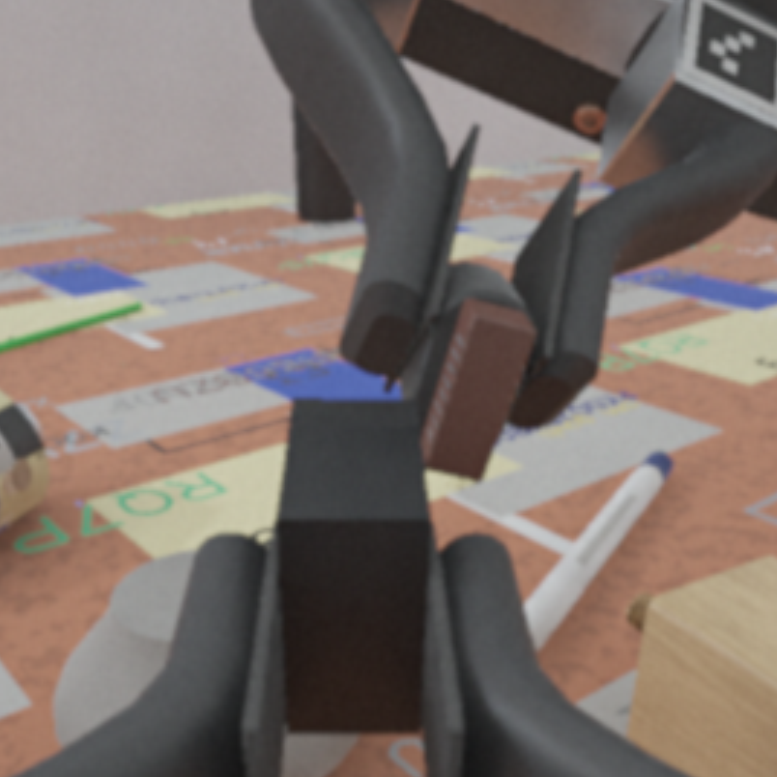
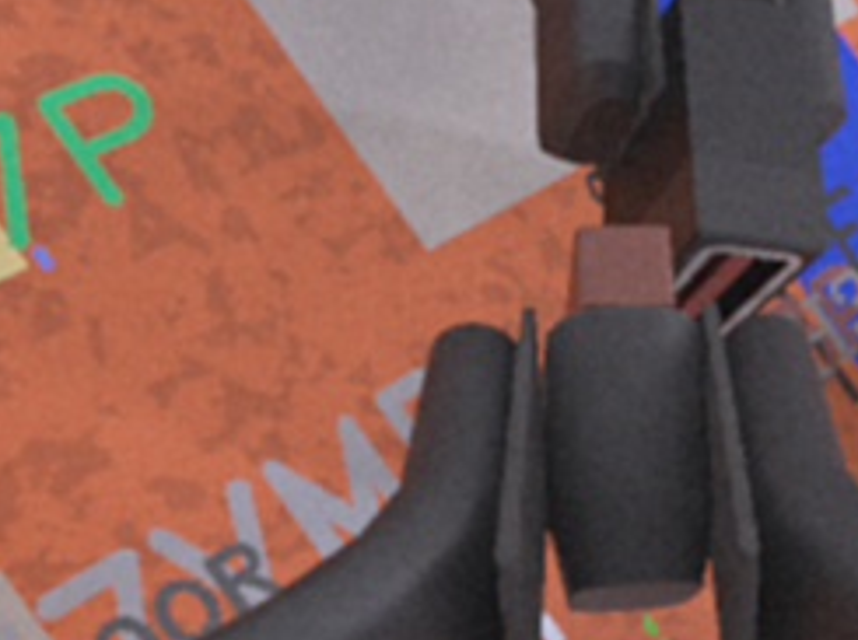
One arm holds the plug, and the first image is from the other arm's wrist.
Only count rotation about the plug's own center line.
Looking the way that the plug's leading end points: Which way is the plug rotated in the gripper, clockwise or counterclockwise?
Clockwise
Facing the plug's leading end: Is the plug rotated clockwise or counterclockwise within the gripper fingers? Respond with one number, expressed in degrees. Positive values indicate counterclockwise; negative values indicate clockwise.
6
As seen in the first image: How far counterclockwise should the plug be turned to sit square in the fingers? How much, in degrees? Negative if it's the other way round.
-6
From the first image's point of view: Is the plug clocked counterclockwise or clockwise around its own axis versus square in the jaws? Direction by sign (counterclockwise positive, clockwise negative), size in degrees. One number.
6
